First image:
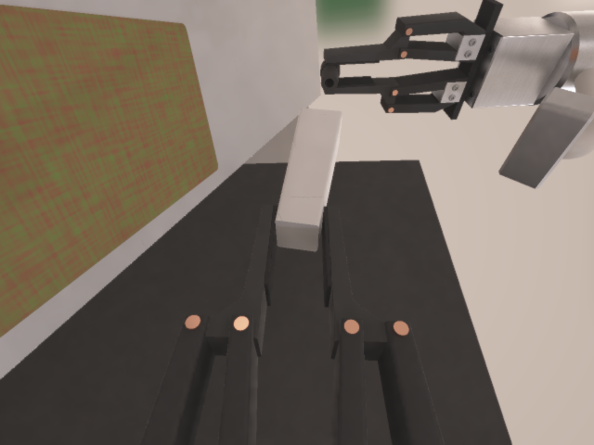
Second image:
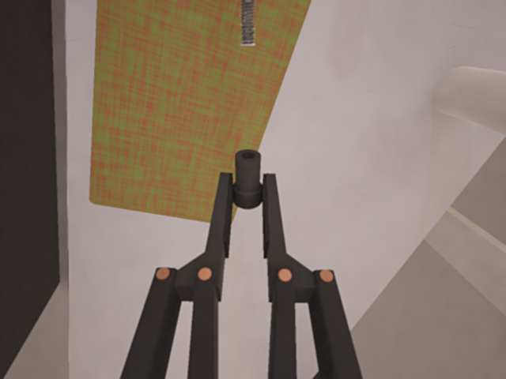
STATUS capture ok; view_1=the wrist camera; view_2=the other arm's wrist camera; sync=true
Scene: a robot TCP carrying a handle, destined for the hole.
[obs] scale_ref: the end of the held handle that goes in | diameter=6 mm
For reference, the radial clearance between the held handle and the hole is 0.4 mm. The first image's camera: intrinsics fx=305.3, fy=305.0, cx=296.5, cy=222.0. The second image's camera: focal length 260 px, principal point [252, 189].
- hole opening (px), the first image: [329, 83]
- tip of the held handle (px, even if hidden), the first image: [323, 114]
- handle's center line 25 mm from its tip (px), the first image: [318, 136]
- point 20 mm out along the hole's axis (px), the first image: [328, 95]
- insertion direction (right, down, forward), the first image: [0.10, -0.74, 0.67]
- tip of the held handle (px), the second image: [247, 45]
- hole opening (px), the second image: [248, 155]
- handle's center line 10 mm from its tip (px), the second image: [247, 14]
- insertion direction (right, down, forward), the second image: [-0.02, 0.81, 0.59]
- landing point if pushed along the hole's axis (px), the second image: [247, 152]
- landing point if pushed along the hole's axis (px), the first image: [325, 83]

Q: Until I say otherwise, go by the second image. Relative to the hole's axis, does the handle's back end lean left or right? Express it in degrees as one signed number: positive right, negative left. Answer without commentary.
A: -2

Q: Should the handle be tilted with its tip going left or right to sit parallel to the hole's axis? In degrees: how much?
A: 2 degrees left

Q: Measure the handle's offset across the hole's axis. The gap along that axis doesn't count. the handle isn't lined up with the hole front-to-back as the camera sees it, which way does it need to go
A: forward, toward the camera
